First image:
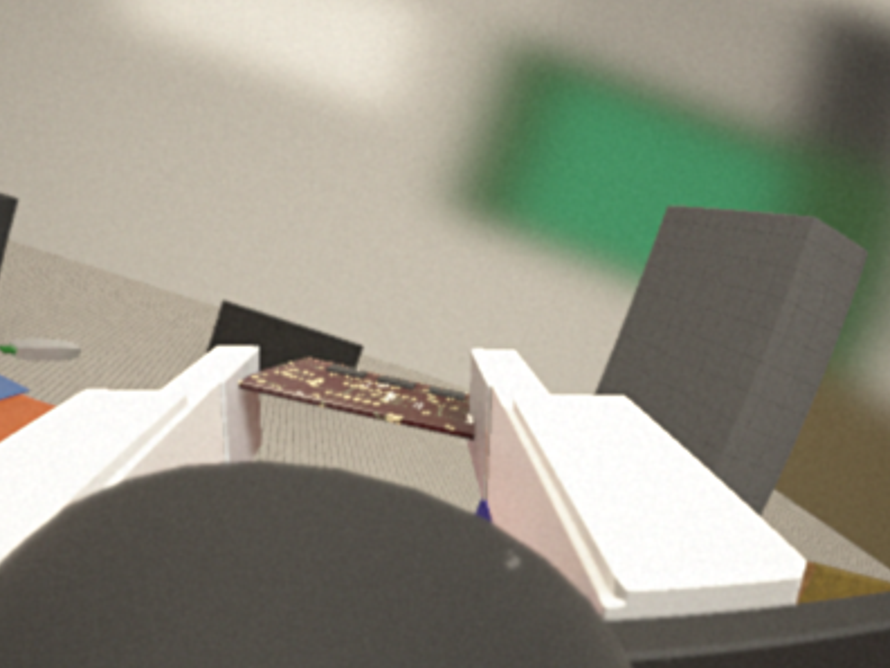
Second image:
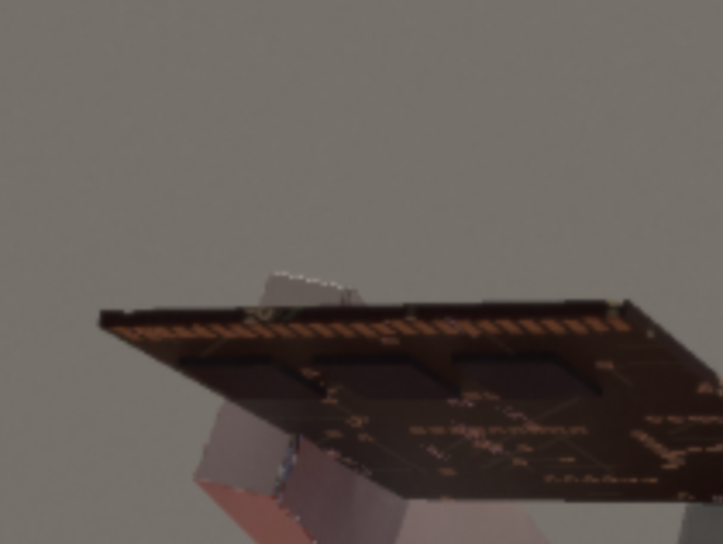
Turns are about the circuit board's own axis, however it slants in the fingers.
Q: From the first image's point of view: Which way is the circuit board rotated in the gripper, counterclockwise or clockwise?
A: clockwise
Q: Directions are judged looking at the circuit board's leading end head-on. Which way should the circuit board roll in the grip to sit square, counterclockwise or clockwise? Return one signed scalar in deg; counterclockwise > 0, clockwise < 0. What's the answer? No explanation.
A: -11
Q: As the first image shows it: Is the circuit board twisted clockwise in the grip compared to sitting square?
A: yes
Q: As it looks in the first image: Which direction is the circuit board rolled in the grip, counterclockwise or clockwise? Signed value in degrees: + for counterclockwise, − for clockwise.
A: -11
